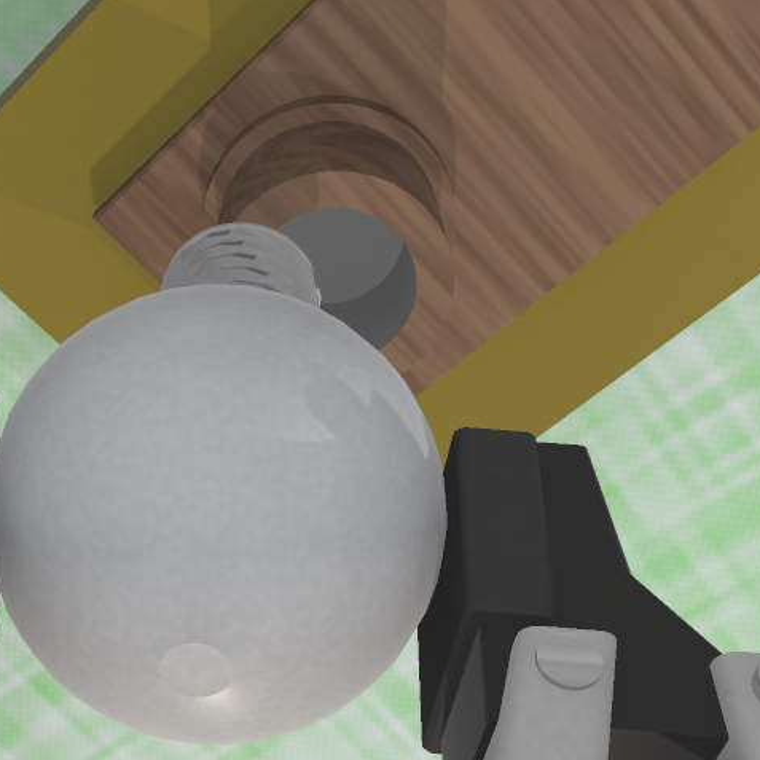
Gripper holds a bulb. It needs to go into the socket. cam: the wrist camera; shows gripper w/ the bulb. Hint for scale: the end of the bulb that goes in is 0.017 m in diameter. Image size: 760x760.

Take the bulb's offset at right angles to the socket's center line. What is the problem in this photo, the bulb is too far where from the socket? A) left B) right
A

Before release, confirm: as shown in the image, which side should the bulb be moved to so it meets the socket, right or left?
Right

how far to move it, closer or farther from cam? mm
farther, 1.1 mm

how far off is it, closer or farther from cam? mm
closer, 1.1 mm

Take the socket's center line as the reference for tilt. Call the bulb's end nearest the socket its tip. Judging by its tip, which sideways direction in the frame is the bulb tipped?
Right

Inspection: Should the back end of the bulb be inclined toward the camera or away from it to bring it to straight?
The back end should be inclined 6° toward the camera.

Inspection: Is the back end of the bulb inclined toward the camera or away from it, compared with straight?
The back end is inclined 6° away from the camera.

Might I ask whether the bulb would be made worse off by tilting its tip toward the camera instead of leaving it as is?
Yes
